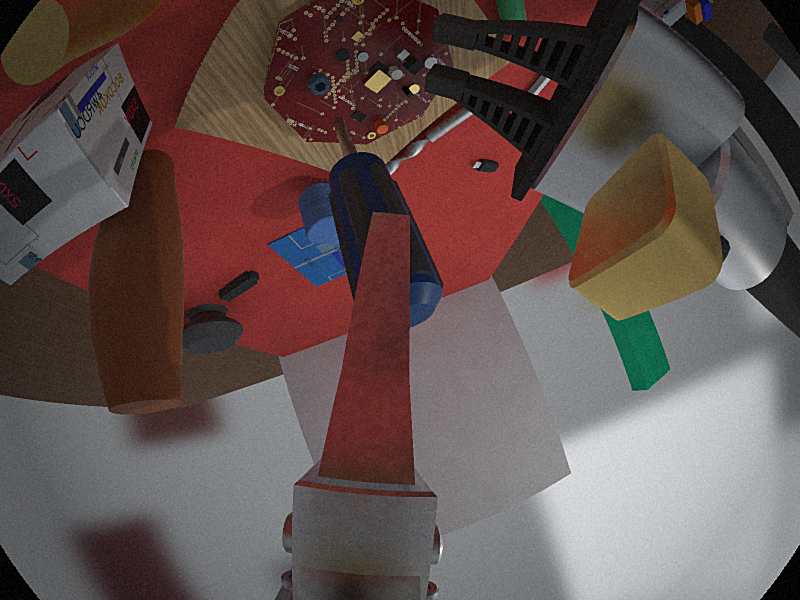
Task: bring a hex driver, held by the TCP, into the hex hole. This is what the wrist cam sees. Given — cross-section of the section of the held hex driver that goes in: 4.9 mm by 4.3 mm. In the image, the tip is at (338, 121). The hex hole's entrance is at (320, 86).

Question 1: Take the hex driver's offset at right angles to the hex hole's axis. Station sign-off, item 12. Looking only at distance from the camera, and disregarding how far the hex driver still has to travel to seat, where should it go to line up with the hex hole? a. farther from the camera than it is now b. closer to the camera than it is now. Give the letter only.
b

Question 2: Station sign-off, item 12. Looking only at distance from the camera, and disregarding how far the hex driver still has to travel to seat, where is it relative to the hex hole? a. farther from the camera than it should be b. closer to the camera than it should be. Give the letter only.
a

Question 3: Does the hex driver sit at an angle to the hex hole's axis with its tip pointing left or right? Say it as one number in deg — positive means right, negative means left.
2

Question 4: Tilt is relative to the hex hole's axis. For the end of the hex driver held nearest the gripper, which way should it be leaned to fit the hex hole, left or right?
right

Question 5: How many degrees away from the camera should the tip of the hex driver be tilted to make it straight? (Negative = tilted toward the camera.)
-10°

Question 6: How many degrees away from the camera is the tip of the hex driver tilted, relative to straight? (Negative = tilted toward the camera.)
10°
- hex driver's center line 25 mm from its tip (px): (349, 151)
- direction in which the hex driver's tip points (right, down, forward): [-0.29, -0.85, 0.44]
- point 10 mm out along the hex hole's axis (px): (324, 96)
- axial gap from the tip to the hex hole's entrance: 27.2 mm
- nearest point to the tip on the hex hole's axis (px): (332, 115)
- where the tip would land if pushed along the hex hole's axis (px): (325, 92)
